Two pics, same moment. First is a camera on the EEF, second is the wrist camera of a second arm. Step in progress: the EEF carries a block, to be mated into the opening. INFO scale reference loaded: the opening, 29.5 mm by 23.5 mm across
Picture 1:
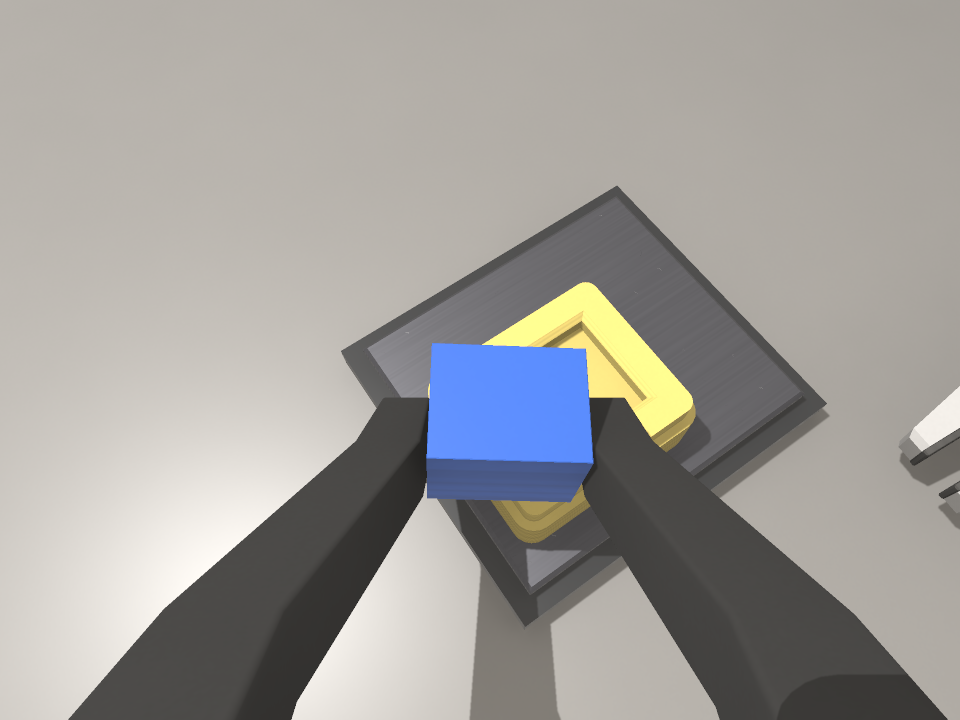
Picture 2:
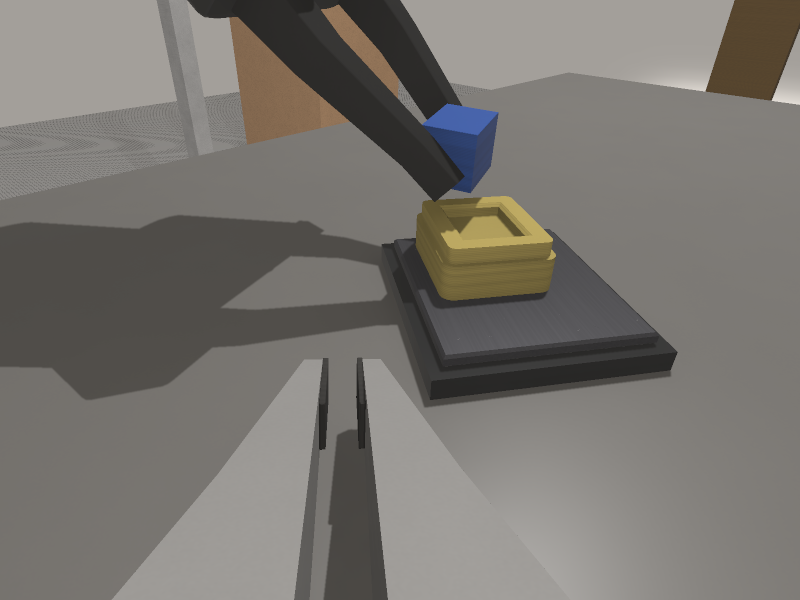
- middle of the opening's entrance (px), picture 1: (562, 390)
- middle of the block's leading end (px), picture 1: (499, 447)
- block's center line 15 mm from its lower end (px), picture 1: (505, 418)
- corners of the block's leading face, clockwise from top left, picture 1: (431, 395), (565, 400), (570, 502), (427, 498)
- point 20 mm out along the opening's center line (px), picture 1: (569, 351)
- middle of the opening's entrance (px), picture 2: (483, 219)
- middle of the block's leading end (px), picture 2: (455, 174)
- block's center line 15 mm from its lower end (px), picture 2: (459, 137)
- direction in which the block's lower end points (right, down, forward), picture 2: [-0.03, 0.78, 0.62]
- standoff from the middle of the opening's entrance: 11.1 mm
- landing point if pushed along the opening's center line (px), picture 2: (453, 200)
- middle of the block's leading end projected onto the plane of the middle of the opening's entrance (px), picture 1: (499, 463)
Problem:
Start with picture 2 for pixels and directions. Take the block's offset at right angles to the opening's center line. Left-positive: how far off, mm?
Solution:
12.5 mm
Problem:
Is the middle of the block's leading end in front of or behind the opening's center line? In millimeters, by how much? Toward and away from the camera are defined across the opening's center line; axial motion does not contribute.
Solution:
17.8 mm behind
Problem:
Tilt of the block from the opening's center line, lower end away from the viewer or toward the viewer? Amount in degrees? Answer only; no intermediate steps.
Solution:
6 degrees away
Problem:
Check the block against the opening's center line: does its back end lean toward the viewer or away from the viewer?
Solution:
toward
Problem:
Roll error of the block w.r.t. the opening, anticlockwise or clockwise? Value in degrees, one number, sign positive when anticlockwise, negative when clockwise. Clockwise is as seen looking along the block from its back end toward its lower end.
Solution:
-35
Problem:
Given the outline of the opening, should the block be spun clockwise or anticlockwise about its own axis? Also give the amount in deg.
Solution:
35 degrees anticlockwise
